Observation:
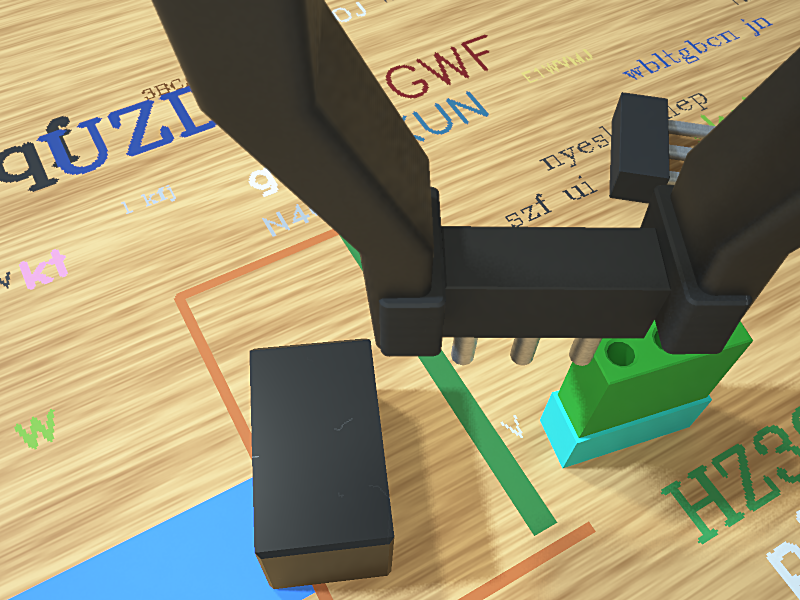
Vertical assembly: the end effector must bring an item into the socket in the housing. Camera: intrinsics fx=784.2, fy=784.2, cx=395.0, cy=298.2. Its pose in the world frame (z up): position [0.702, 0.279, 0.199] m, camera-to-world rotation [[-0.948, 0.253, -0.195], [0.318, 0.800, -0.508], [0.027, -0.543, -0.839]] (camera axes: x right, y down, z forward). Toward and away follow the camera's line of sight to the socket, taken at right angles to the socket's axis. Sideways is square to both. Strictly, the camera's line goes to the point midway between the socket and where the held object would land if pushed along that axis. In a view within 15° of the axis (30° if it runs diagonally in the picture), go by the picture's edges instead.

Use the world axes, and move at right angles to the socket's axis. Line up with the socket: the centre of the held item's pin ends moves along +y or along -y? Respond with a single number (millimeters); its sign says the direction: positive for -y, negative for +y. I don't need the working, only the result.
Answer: -0.2

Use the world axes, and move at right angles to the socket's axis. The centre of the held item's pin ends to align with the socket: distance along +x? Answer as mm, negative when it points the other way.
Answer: -38.6

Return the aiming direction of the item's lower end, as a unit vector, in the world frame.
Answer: [0.00, 0.01, -1.00]

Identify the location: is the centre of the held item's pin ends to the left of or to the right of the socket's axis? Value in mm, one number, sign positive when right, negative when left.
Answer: -25.7

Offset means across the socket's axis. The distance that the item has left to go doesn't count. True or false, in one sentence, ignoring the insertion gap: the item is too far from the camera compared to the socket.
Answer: False, it is not too far from the camera.

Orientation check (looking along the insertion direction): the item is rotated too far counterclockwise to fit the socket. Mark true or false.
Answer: False

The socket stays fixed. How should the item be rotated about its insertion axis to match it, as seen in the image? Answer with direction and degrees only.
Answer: counterclockwise 18.0 degrees

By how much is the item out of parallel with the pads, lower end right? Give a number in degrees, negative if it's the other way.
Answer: -1.4

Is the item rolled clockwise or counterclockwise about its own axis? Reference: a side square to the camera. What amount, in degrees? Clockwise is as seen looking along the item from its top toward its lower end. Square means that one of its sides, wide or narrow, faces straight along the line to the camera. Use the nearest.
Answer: counterclockwise, 21.2 degrees

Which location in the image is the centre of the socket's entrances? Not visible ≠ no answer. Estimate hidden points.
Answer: (669, 338)

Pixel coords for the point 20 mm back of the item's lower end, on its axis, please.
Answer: (539, 301)

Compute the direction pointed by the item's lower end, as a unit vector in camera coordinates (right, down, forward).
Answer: [-0.03, 0.55, 0.83]

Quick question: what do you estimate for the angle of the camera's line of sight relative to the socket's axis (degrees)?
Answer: 36.1 degrees

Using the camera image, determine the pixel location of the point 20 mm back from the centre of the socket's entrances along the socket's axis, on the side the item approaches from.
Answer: (700, 289)

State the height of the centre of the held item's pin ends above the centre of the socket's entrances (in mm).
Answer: 12.9 mm

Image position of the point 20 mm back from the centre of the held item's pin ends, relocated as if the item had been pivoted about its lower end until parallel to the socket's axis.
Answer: (539, 301)

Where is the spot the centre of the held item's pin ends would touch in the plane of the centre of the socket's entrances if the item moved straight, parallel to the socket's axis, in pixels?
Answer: (511, 384)
